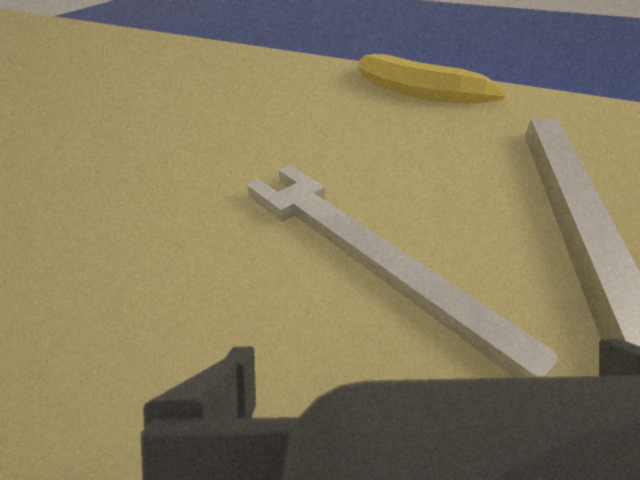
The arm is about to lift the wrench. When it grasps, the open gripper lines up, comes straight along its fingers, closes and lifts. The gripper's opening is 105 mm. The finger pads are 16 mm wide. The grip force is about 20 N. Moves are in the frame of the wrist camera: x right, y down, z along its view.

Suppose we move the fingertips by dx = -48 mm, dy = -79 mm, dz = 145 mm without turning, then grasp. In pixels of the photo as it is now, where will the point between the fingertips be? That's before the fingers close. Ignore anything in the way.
(297, 183)

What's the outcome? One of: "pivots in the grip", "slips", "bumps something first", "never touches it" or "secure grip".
slips
